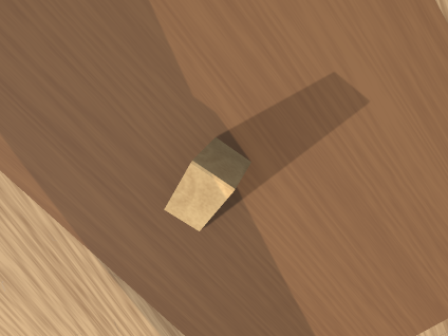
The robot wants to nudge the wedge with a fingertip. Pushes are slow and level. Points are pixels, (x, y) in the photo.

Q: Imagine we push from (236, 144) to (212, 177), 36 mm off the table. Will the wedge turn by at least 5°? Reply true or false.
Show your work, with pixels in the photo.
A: In the photo, it goes mostly down.
The center of mass is at (208, 184). Projected to the push's height, it's at (200, 194).
The push's line passes through the center of mass.
Pushing down, through the center of mass, slides it with almost no turn.
Answer: false
